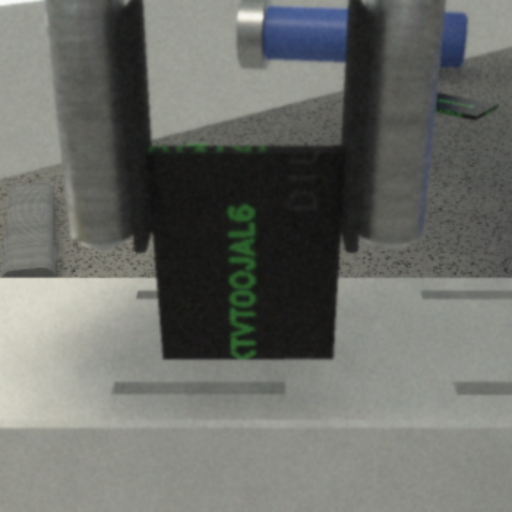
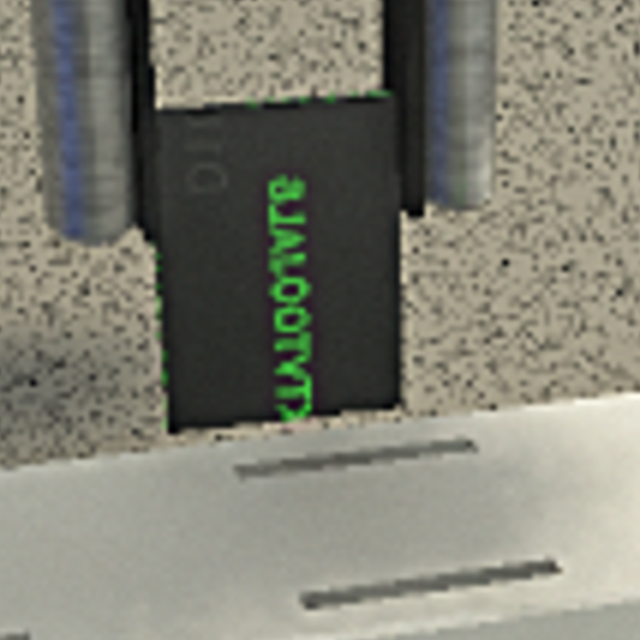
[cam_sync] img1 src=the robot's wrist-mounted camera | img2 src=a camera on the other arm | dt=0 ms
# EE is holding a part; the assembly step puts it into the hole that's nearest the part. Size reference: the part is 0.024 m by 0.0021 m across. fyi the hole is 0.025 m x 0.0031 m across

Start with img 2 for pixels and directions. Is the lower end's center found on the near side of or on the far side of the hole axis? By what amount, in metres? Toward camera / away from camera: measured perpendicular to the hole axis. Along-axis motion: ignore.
near side, 0.002 m
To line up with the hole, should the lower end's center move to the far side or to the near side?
far side
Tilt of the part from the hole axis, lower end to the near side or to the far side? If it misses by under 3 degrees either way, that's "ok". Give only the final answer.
near side
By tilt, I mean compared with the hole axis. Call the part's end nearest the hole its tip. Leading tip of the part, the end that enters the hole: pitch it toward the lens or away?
Away
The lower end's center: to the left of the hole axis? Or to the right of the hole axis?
left
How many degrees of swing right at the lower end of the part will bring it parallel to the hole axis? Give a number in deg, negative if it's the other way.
-1
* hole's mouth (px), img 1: (198, 388)
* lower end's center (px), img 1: (248, 356)
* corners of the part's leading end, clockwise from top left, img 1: (164, 351), (332, 351), (333, 360), (162, 361)
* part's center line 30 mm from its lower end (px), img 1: (245, 163)
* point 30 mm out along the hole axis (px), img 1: (191, 195)
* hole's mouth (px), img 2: (356, 458)
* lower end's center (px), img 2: (286, 418)
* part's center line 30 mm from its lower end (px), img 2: (273, 121)
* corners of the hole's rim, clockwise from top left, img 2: (232, 466), (469, 437), (478, 449), (238, 479)
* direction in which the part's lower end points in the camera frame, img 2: [-0.01, 0.92, 0.39]
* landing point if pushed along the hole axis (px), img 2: (287, 467)
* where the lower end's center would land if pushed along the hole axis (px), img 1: (248, 387)
